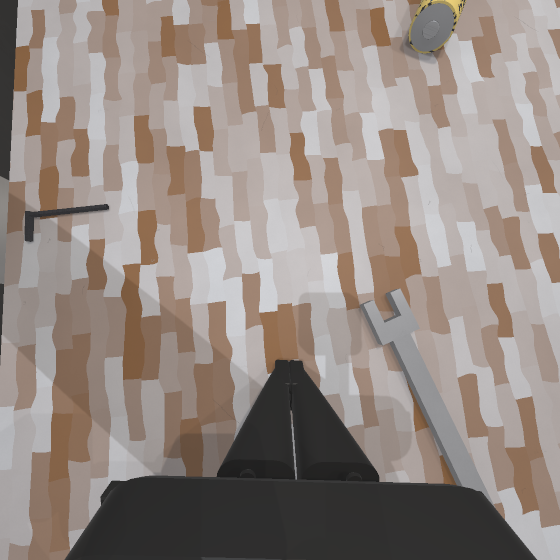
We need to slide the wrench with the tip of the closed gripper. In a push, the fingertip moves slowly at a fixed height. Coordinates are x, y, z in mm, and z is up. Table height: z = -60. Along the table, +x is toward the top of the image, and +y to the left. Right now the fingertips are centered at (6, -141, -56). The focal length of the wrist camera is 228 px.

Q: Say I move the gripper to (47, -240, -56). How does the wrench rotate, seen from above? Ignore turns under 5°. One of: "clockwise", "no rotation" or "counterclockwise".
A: clockwise

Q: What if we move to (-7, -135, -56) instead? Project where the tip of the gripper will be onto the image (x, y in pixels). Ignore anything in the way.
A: (280, 391)

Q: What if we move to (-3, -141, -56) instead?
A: (288, 385)
